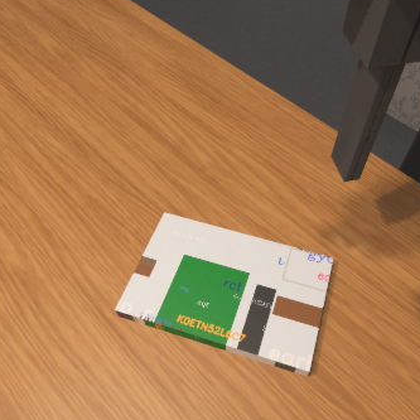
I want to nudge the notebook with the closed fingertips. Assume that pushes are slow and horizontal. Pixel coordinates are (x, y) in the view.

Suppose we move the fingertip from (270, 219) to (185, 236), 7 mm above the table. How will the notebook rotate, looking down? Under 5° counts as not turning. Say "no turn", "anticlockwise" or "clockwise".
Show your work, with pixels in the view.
In the view, it goes mostly left.
The center of mass is at (228, 286).
The push's line passes above the center of mass.
Pushing left, above the center of mass, turns it counterclockwise.
Answer: anticlockwise
